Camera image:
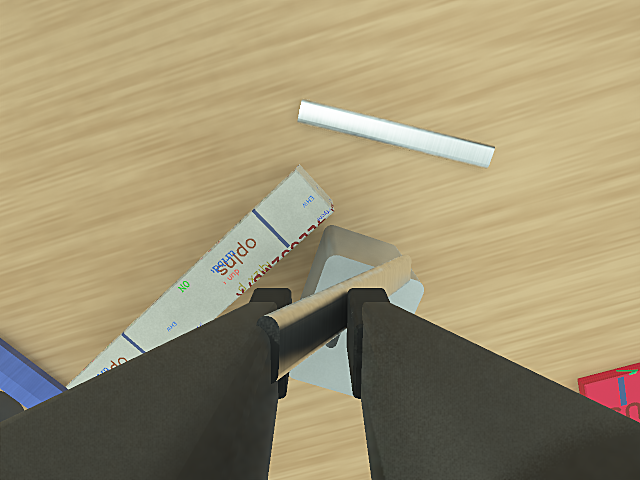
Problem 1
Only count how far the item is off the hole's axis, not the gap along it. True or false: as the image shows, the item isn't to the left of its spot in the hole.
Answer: True

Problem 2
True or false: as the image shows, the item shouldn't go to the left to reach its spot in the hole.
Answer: False

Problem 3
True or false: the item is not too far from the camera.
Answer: True

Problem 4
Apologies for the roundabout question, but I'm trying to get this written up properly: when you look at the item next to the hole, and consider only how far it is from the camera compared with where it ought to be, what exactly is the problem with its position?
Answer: It's too close to the camera

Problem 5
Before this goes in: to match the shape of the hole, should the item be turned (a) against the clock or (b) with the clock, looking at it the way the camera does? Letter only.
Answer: b

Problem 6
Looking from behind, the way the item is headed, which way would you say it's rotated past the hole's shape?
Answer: Counterclockwise.

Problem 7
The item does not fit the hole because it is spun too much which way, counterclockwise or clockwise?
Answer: counterclockwise

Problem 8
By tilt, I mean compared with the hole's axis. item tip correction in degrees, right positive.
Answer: -22

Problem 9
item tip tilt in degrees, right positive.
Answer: 22

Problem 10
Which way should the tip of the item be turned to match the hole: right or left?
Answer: Left

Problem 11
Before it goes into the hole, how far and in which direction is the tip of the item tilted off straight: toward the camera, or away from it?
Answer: 18° away from the camera

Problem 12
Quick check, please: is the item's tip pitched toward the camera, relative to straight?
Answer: No
